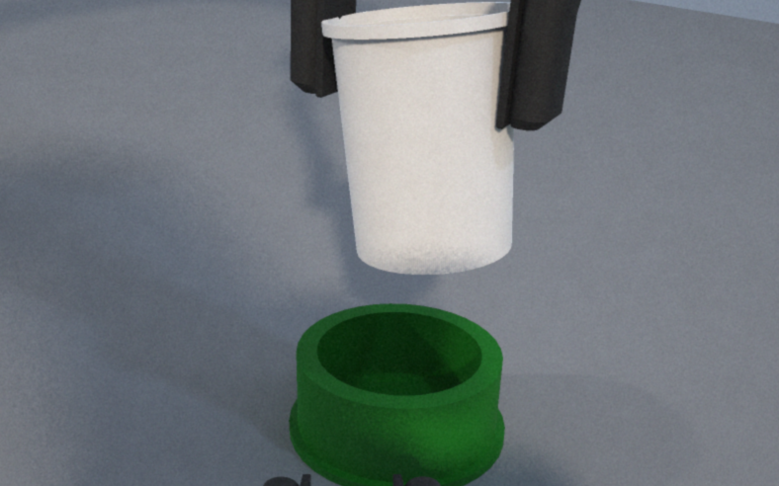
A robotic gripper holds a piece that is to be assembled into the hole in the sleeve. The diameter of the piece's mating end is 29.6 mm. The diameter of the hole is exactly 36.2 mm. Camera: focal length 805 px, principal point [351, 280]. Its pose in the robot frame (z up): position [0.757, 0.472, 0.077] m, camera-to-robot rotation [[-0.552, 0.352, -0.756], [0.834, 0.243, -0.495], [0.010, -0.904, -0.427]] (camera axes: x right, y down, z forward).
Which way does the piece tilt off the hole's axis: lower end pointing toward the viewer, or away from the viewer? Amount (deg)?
toward, 2 deg

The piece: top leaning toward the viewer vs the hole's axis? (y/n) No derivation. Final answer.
no

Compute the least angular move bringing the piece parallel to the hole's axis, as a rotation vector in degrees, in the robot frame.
[-6, -1, 0]

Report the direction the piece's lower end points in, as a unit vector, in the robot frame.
[-0.01, 0.10, -0.99]

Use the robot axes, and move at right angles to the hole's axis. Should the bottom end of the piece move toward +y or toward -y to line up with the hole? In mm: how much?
-y, 9.9 mm

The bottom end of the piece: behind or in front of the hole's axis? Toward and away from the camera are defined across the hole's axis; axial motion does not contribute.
in front

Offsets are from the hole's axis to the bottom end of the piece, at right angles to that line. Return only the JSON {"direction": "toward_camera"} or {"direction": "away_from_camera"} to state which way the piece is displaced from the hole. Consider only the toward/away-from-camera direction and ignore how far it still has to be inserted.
{"direction": "toward_camera"}

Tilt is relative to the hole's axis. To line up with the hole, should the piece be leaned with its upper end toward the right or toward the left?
Its upper end should be leaned toward the right.

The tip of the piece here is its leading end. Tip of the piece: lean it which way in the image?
Left

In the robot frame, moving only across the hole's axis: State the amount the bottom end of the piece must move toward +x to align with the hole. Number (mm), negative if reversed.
-5.9
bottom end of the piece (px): [433, 245]
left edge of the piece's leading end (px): [357, 248]
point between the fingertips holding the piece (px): [418, 105]
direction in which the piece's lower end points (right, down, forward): [0.08, 0.92, 0.38]
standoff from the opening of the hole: 29.4 mm
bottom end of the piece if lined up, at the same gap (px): [404, 225]
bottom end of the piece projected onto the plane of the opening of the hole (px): [425, 375]
